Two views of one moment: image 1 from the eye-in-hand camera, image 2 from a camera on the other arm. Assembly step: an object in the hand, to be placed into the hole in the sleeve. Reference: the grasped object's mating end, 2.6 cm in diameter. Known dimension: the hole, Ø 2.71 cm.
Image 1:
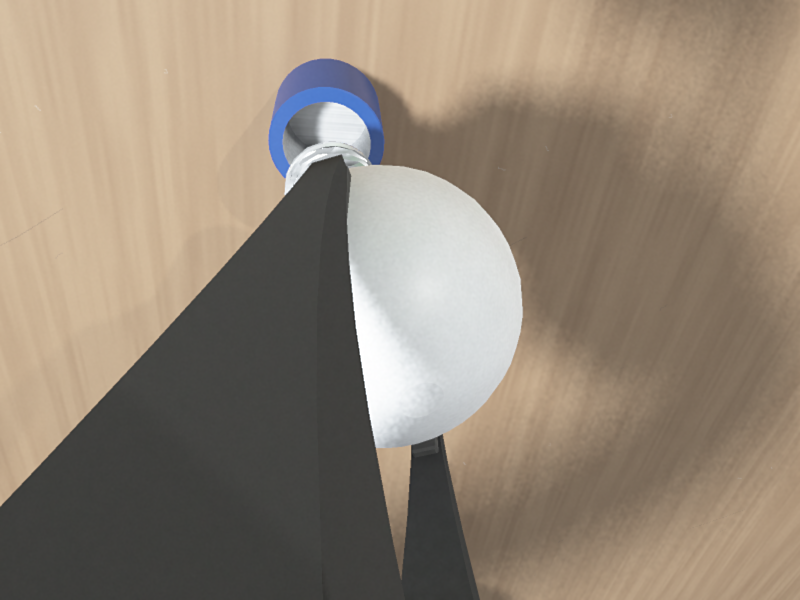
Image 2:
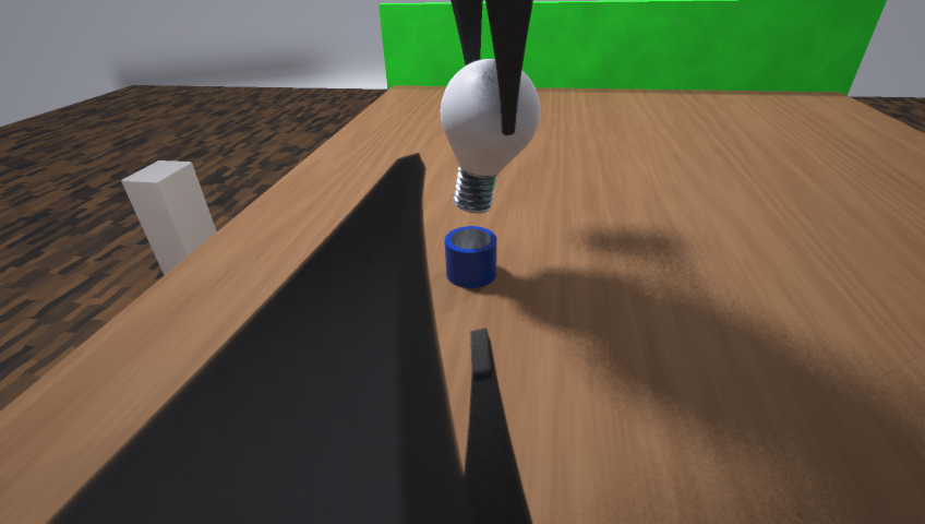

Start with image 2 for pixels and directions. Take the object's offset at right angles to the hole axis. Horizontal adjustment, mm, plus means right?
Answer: -1.1 mm
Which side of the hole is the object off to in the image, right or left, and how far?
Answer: Right, 1.1 mm
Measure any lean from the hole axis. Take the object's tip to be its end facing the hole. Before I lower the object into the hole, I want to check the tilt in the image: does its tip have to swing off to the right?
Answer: Yes
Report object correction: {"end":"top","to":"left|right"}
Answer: {"end":"top","to":"left"}
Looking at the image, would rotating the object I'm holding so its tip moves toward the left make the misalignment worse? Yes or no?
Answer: Yes
